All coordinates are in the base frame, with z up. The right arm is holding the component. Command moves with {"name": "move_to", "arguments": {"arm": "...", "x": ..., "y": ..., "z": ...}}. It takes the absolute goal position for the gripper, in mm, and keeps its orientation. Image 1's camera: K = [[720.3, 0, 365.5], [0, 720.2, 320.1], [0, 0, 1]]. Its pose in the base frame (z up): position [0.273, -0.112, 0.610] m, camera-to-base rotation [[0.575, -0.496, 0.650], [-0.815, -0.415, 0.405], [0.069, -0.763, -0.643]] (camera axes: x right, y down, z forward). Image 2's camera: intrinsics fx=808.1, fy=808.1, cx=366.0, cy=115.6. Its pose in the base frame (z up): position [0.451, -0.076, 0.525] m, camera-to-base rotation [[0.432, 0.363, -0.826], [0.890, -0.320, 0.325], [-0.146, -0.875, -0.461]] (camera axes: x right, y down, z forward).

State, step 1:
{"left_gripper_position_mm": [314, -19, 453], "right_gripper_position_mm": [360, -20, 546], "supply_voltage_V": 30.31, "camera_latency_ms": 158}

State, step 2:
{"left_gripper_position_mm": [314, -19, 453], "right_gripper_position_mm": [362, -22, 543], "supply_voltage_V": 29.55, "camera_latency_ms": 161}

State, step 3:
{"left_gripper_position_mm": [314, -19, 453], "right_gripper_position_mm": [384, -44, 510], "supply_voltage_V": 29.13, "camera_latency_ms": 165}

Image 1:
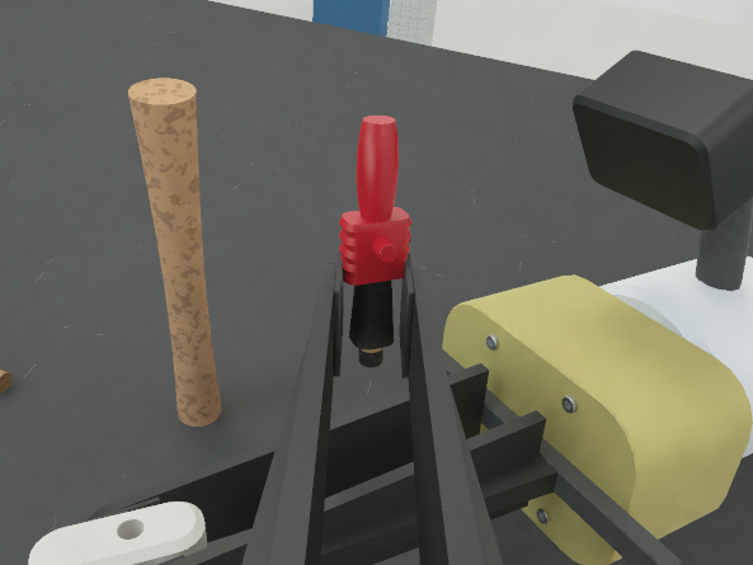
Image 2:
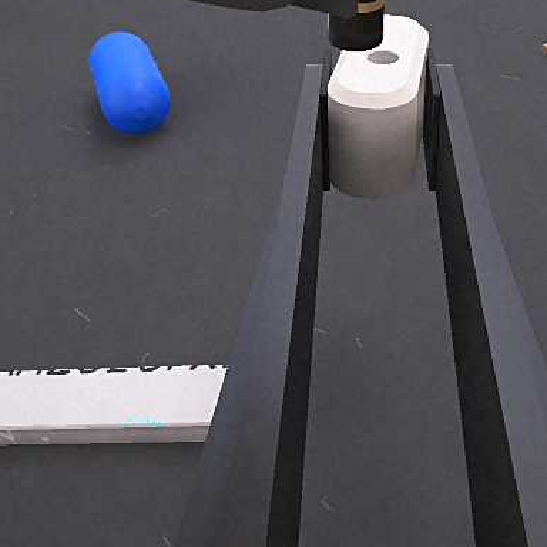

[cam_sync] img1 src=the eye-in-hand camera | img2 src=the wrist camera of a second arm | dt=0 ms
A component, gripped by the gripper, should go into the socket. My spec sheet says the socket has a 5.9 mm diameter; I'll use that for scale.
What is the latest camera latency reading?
165 ms

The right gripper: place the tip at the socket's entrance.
{"name": "move_to", "arguments": {"arm": "right", "x": 330, "y": -18, "z": 482}}
